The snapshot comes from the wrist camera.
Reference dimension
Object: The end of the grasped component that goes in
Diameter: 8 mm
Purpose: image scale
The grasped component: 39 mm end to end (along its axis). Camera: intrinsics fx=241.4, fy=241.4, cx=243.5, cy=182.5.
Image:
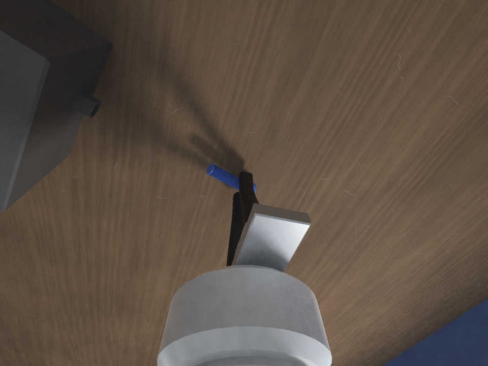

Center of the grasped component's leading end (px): (209, 168)
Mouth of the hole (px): (95, 109)
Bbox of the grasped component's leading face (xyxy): [206, 163, 213, 173]
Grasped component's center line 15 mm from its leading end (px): (227, 177)
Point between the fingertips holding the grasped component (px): (242, 185)
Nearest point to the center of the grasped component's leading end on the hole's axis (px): (206, 173)
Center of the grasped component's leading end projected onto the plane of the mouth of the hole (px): (99, 103)
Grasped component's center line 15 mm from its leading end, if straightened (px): (228, 179)
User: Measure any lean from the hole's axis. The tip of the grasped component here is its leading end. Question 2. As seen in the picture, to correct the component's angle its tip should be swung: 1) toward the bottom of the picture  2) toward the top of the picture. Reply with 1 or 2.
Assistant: 2
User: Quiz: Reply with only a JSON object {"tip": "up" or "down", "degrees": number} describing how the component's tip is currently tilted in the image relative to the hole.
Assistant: {"tip": "down", "degrees": 2}
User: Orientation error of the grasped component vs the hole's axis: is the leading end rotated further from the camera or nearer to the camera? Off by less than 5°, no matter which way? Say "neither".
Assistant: Nearer
